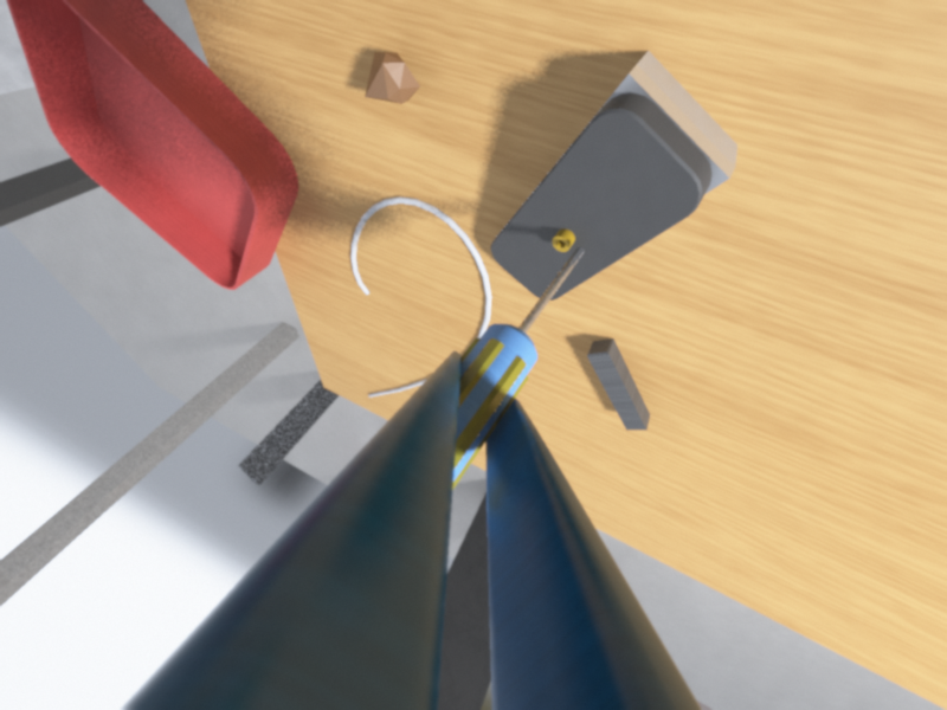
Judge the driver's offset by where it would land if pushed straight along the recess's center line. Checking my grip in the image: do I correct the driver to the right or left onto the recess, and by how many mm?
Left, 8 mm

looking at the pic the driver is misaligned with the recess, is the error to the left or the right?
to the right

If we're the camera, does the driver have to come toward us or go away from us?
away from us
